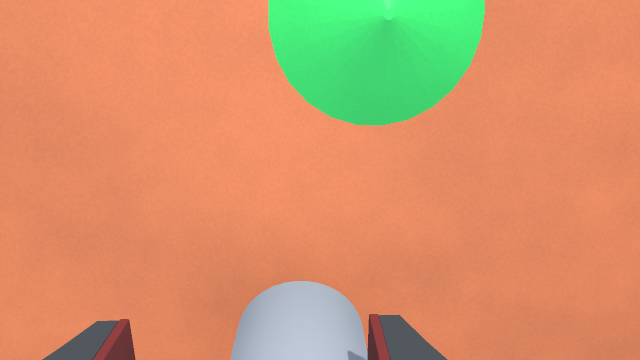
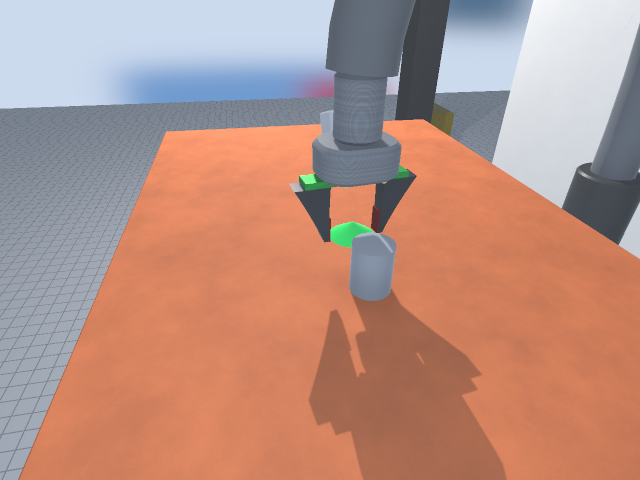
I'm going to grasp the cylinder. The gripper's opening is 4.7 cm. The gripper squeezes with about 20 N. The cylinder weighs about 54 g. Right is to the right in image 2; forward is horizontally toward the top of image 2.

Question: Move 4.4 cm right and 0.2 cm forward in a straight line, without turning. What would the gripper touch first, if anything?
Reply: The cylinder
